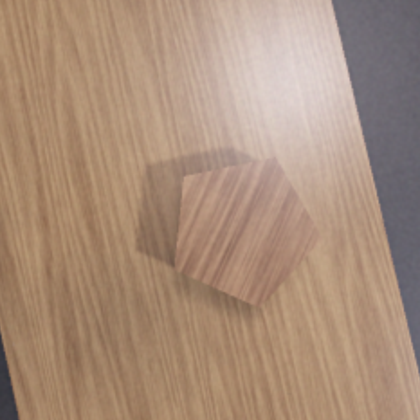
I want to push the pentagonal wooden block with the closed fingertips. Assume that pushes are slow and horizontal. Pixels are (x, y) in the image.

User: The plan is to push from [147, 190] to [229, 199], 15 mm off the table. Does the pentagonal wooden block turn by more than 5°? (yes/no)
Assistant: yes
